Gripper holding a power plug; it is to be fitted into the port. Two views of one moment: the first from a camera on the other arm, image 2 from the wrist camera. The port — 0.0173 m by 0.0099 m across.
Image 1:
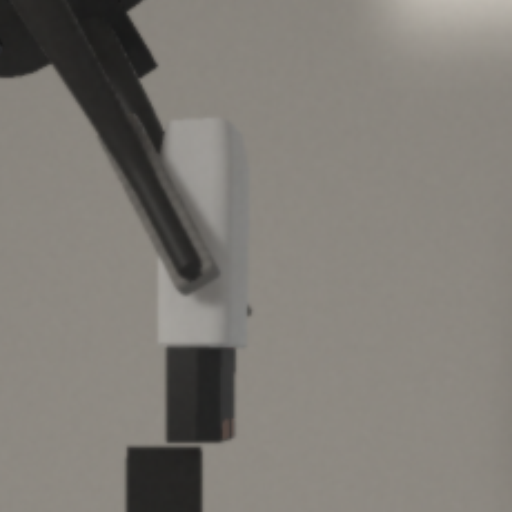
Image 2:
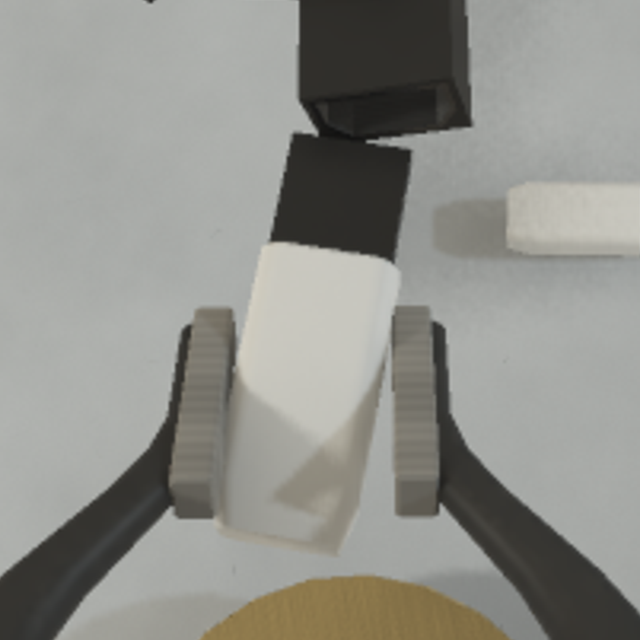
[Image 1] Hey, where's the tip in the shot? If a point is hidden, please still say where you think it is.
(203, 440)
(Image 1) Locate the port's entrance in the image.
(166, 452)
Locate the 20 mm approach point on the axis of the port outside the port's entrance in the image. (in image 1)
(167, 350)
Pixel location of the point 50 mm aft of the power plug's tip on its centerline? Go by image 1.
(205, 161)
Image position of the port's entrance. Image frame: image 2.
(386, 113)
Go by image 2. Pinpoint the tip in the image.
(353, 153)
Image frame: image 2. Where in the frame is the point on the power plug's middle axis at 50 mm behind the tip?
(285, 501)
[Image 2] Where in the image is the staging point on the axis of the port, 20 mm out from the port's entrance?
(388, 247)
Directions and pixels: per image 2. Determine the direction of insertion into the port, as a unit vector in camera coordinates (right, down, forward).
[0.00, -0.92, 0.40]
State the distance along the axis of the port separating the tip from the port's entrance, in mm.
2 mm
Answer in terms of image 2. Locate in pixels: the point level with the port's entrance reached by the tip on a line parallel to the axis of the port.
(353, 143)
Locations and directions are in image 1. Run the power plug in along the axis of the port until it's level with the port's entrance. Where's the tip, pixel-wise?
(203, 449)
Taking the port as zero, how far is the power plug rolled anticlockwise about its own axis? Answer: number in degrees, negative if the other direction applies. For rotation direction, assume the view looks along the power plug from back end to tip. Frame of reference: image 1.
-14
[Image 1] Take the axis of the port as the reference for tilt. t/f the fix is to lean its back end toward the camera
false
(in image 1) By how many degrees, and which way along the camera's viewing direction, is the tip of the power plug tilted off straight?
11° away from the camera
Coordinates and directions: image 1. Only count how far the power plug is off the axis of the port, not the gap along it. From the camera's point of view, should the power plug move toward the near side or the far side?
Toward the far side.
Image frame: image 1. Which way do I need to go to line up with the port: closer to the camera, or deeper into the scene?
Deeper into the scene.
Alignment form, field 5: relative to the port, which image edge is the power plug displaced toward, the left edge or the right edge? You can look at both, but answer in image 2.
Left edge
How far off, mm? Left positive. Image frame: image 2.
5 mm
